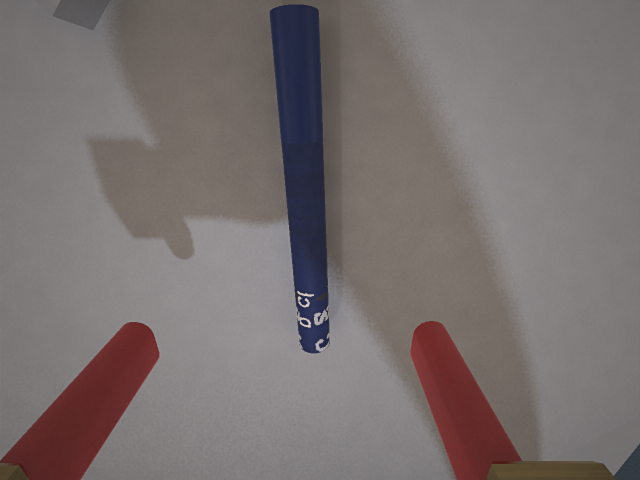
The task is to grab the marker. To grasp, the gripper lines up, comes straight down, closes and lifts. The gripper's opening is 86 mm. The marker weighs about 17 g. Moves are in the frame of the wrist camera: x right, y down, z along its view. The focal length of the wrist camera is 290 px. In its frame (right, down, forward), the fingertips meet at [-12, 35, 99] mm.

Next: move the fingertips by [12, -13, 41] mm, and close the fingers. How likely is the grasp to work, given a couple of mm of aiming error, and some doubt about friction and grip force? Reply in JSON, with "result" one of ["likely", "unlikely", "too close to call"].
{"result": "likely"}

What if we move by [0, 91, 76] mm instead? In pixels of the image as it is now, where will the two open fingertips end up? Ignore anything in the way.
[228, 449] and [371, 449]

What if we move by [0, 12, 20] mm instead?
[185, 353] and [395, 352]

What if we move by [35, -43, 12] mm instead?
[265, 217] and [491, 217]
